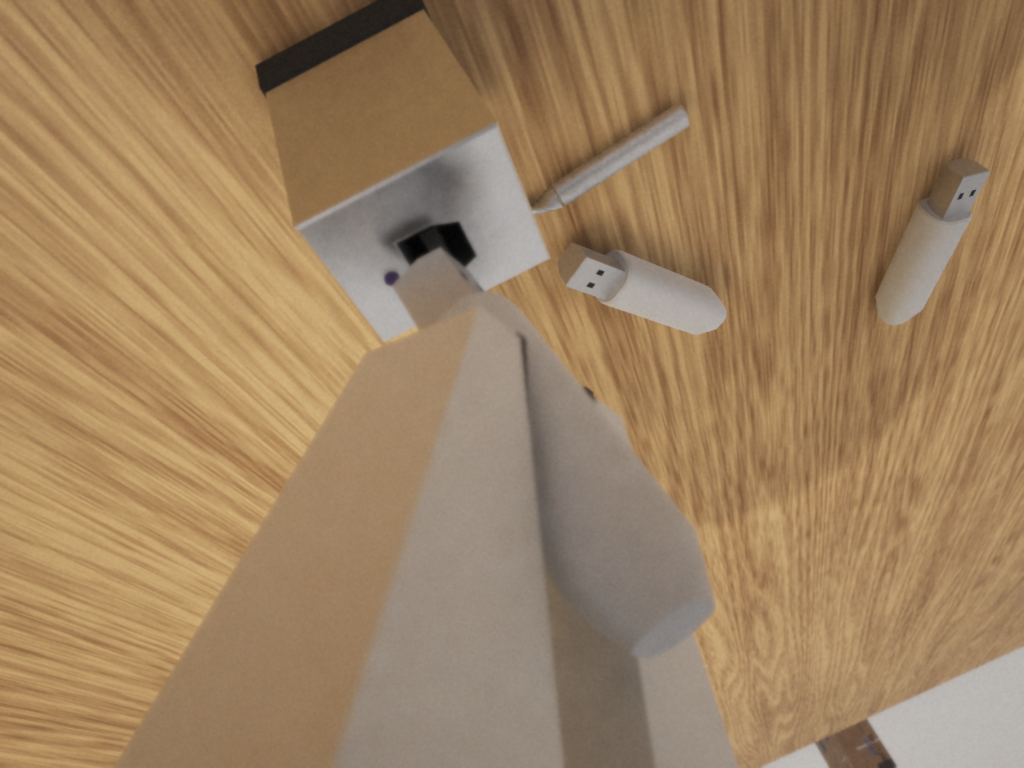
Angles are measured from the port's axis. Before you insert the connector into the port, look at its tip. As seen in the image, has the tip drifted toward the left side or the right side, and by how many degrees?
The left side, 8 degrees

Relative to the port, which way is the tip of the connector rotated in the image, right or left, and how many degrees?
Left, 8 degrees

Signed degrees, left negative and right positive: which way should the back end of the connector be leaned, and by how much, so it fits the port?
-8°

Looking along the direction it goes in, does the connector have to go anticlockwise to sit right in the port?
No

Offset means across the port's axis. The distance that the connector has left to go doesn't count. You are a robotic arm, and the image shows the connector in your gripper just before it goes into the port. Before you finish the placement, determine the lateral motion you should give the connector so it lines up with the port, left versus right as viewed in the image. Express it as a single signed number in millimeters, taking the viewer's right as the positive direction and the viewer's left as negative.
+2.0 mm
